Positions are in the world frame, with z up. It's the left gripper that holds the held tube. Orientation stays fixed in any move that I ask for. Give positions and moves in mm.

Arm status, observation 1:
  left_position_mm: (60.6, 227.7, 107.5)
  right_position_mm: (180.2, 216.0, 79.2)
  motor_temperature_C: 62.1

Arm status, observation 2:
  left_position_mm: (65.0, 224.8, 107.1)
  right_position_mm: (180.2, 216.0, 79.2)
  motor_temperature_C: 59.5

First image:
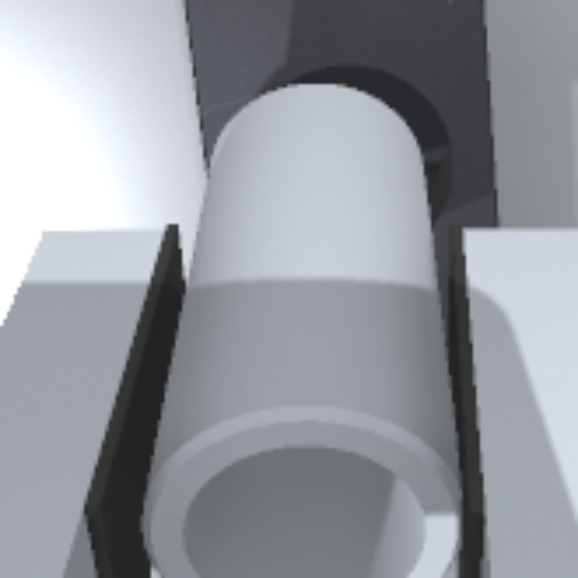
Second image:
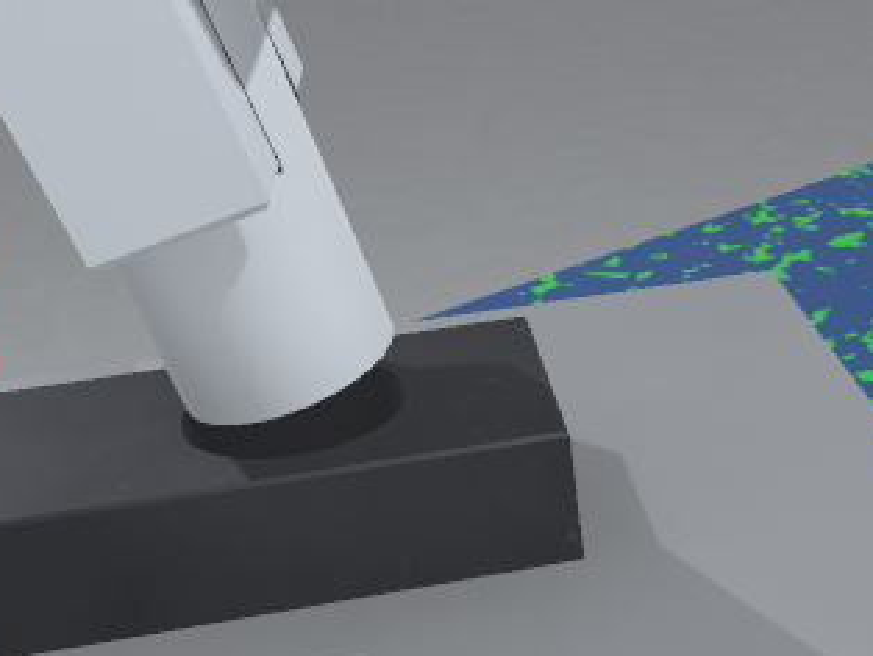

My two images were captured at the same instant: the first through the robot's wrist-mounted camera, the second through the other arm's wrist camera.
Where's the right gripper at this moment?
(180.2, 216.0, 79.2)
